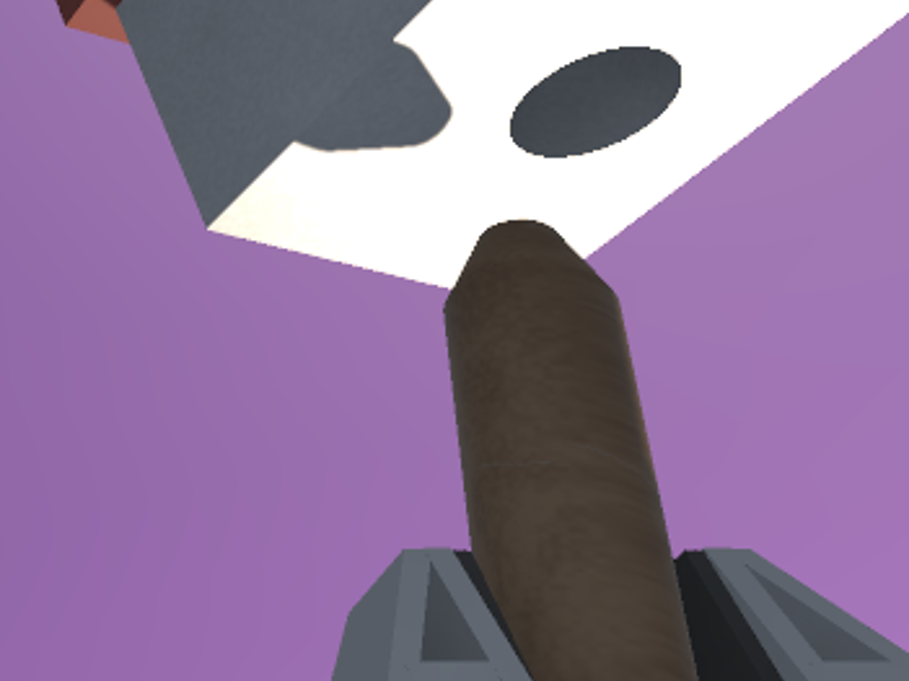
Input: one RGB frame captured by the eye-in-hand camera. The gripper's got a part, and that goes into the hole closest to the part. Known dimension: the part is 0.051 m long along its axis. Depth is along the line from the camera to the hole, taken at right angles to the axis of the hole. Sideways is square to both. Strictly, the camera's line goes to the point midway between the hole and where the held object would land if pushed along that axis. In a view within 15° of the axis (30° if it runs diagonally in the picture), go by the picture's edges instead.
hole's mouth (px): (594,104)
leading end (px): (517,239)
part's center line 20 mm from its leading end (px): (548,432)
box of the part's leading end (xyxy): [478, 219, 557, 258]
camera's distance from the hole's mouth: 15.7 cm
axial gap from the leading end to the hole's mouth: 10 mm
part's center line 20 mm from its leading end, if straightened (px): (632,424)
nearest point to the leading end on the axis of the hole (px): (651,181)
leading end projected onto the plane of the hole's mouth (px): (470,162)
